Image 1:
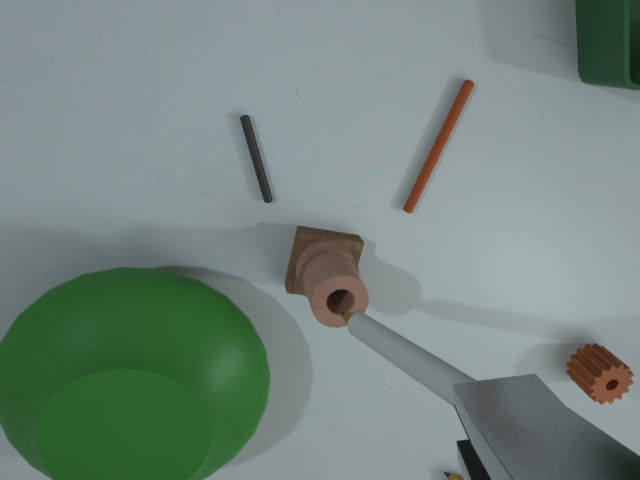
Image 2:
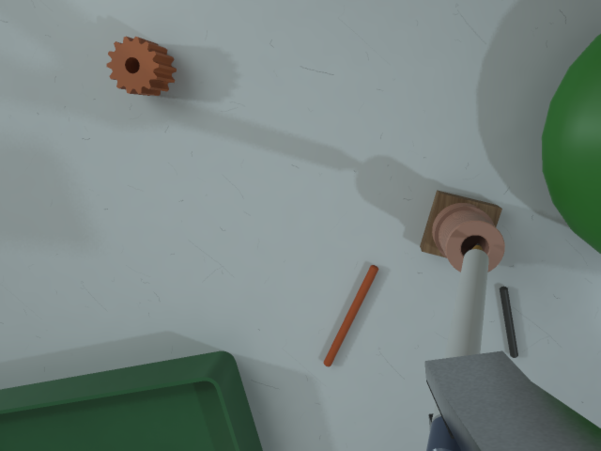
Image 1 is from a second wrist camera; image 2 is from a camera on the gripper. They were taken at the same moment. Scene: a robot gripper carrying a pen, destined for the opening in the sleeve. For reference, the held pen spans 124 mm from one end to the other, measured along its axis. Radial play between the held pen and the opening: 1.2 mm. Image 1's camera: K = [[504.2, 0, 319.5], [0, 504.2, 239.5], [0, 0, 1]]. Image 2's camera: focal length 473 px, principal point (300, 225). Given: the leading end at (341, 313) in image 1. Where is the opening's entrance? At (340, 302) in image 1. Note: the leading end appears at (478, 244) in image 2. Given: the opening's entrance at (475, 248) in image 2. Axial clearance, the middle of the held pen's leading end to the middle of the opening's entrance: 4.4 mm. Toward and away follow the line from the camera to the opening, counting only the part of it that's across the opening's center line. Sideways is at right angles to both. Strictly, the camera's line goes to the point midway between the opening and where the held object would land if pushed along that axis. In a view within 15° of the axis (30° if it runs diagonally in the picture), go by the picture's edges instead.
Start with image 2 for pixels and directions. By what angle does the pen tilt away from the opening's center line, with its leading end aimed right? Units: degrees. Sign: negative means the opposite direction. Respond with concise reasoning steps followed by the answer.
Leading end at (478, 244)
50 mm back along its center line: (470, 302)
If it were straight, that would be at (508, 280)
The difference has a component of 34.6 px left
At about 2.92 px/mm, that's 34.6 / 2.92 = 11.8 mm
Its back end leans asin(11.8 / 50) = 14° that way, so its leading end points right
Final answer: 14
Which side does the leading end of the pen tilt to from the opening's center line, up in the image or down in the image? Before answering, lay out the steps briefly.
Leading end at (478, 244)
50 mm back along its center line: (470, 302)
If it were straight, that would be at (508, 280)
The difference has a component of 25.5 px down in the image
At about 2.65 px/mm, that's 25.5 / 2.65 = 9.6 mm
Its back end leans asin(9.6 / 50) = 11° that way, so its leading end points up in the image
Final answer: Up
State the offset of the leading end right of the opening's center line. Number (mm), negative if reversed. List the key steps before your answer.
Leading end at (478, 244), opening at (475, 248)
Gap along the axis ≈ 4.4 mm
Pushed straight in, it lands at (476, 242)
Its miss has a component of 0.6 px right
Scale that way ≈ 2.25 px/mm
Offset = 0.6 / 2.25 = 0.3 mm
Final answer: 0.3
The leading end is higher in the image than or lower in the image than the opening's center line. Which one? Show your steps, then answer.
Leading end at (478, 244), opening at (475, 248)
Gap along the axis ≈ 4.4 mm
Pushed straight in, it lands at (476, 242)
Its miss has a component of 6.5 px up in the image
Scale that way ≈ 2.09 px/mm
Offset = 6.5 / 2.09 = 3.1 mm
Final answer: Higher
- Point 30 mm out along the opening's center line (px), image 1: (356, 339)
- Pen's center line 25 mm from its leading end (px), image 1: (369, 331)
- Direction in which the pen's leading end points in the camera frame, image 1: [-0.40, -0.15, 0.90]
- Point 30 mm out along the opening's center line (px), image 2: (490, 268)
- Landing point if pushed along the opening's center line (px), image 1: (339, 308)
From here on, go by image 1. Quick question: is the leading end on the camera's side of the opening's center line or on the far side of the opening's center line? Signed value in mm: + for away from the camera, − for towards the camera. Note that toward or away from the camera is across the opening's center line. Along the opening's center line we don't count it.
2.8
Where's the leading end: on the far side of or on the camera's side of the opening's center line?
Far side
